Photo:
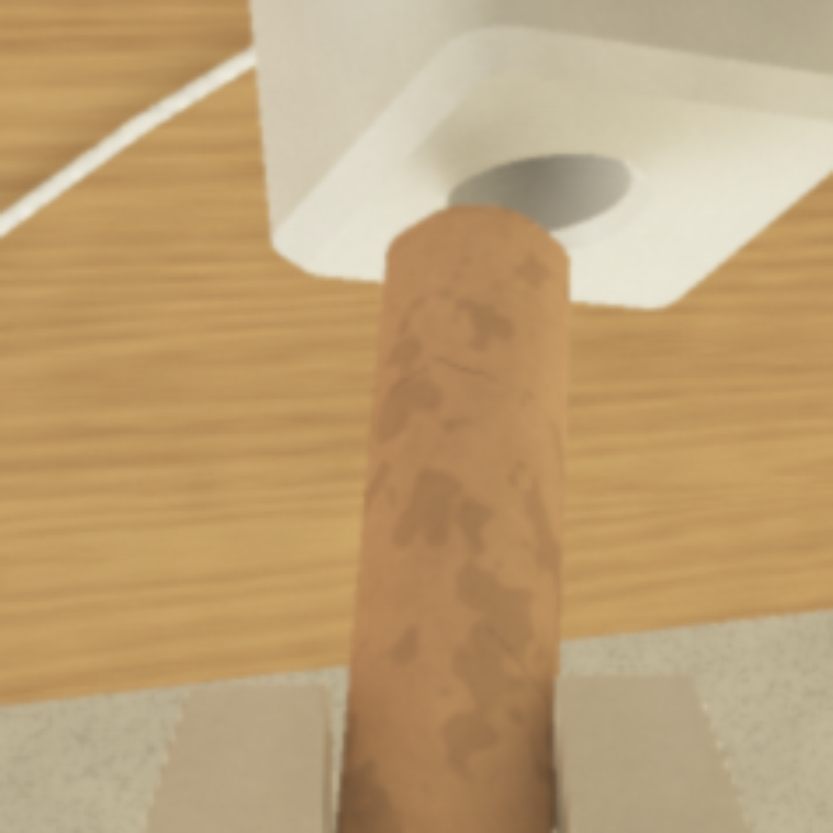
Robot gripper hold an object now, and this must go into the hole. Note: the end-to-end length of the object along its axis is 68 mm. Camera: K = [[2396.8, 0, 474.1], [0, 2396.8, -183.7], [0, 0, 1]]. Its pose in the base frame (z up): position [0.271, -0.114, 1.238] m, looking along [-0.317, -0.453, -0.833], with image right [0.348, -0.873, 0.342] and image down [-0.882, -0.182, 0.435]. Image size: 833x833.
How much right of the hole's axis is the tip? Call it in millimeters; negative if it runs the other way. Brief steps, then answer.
Tip at (479, 237), hole at (542, 207)
Gap along the axis ≈ 5.0 mm
Pushed straight in, it lands at (468, 160)
Its miss has a component of 65.9 px left
Scale that way ≈ 16.62 px/mm
Offset = 65.9 / 16.62 = 4.0 mm
So: -4.0
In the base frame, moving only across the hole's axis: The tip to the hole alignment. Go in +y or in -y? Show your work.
Move right ≈ 4.0 mm, along [0.48, -0.84, 0.26]
Move away from the camera ≈ 7.7 mm, along [-0.74, -0.54, -0.40]
y: 4.0 × -0.84 + 7.7 × -0.54 = -7.5 mm
So: -y
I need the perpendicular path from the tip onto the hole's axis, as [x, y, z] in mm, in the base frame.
[-3.8, -7.5, -2.1]
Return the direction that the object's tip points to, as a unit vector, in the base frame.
[0.48, -0.20, -0.85]
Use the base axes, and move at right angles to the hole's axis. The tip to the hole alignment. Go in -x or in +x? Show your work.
Move right ≈ 4.0 mm, along [0.48, -0.84, 0.26]
Move away from the camera ≈ 7.7 mm, along [-0.74, -0.54, -0.40]
x: 4.0 × 0.48 + 7.7 × -0.74 = -3.8 mm
So: -x
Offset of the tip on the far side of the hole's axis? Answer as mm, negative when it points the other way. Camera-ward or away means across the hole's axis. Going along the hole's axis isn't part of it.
-7.7
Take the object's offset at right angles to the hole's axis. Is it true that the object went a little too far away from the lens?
No
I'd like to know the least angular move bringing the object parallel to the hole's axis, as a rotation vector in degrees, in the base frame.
[10, 1, 6]
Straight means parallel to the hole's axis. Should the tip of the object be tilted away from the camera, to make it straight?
No
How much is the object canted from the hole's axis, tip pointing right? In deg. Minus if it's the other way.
10
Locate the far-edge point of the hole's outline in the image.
(547, 247)
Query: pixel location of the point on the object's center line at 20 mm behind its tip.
(460, 572)
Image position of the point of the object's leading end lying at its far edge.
(484, 270)
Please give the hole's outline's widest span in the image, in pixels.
188 px
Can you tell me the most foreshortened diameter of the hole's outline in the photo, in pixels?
83 px
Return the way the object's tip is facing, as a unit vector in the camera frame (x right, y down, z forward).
[0.05, -0.76, 0.65]
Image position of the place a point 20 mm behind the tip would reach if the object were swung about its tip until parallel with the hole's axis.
(530, 581)
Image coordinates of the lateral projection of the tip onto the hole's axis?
(554, 282)
